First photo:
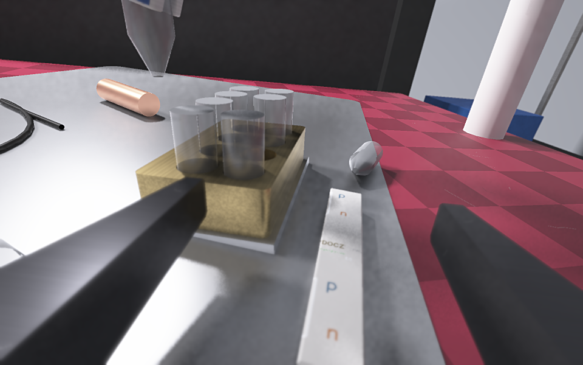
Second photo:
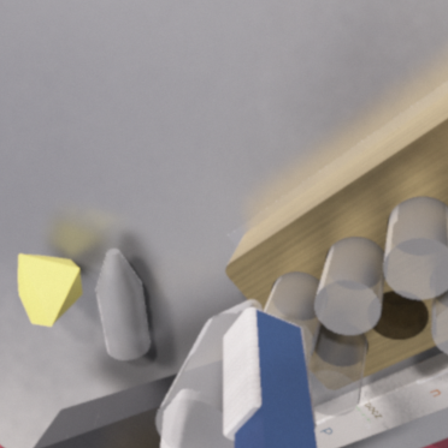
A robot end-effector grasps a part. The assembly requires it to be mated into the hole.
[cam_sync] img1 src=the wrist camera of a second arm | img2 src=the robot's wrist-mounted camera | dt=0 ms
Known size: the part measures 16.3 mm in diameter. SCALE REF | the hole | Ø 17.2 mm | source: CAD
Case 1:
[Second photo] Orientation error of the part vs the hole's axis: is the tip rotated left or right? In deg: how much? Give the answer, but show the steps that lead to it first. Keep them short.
Tip at [253, 306]
30 mm back along its center line: [216, 389]
If it were straight, that would be at [218, 386]
The difference has a component of 1.8 px left
At about 4.94 px/mm, that's 1.8 / 4.94 = 0.4 mm
Its rear end leans asin(0.4 / 30) = 1° that way, so its tip points right
So: Right, 1°

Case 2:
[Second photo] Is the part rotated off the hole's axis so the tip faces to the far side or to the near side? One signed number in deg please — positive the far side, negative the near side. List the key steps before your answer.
Tip at [253, 306]
30 mm back along its center line: [216, 389]
If it were straight, that would be at [218, 386]
The difference has a component of 2.9 px to the far side
At about 3.7 px/mm, that's 2.9 / 3.7 = 0.8 mm
Its rear end leans asin(0.8 / 30) = 2° that way, so its tip points to the near side
So: -2

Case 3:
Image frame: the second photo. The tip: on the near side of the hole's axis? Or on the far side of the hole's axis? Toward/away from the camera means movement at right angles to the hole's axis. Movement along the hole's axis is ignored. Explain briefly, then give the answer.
The second photo: tip at [253, 306], hole at [397, 315]
The first photo: tip at [158, 76], hole at [258, 154]
Let g be the gap along the axis, d the offset away from the second photo's camera, and s the offset to the right in the second photo
s ≈ -36.7 mm
In the second photo it looks 0.4 mm out along the axis: 0.55 g + 0.82 d + 0.15 s = 0.4
In the first photo it looks 30.5 mm out along the axis: 0.94 g - 0.31 d + 0.15 s = 30.5
Solving: g = 33.3 mm, d = -15.1 mm
So: Near side
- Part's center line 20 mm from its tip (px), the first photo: [149, 19]
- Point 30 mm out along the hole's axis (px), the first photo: [258, 88]
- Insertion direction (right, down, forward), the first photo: [-0.05, 0.90, 0.43]
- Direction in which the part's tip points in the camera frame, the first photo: [-0.05, 0.89, 0.46]
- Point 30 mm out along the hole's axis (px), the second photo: [392, 382]
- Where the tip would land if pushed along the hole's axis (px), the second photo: [280, 243]
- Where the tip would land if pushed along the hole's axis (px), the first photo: [169, 155]
